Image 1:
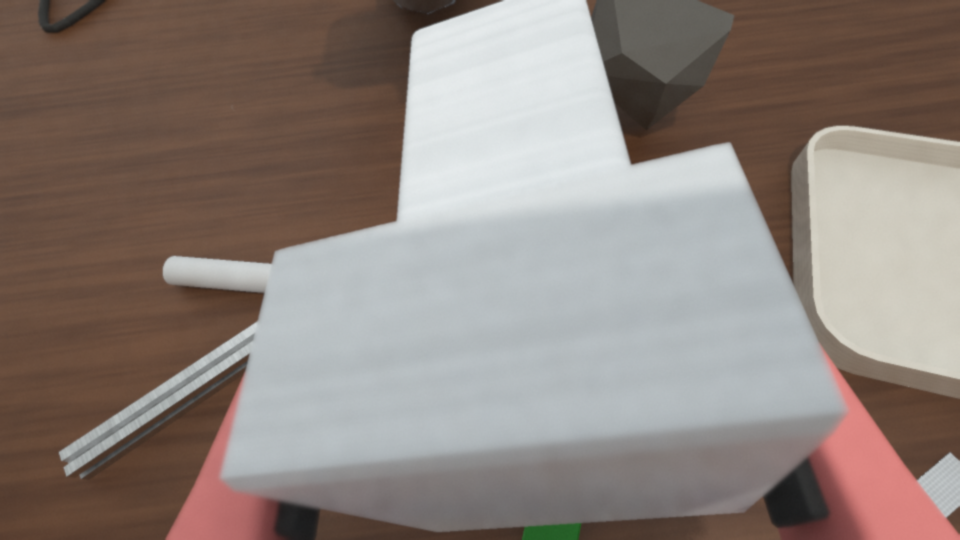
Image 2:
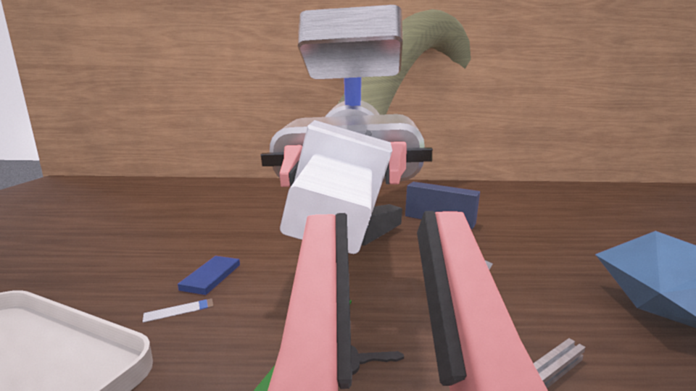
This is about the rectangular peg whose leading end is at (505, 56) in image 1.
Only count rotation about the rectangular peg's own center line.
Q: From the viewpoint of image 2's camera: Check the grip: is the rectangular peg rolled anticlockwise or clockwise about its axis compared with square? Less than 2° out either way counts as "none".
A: Clockwise

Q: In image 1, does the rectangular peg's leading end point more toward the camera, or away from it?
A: Away
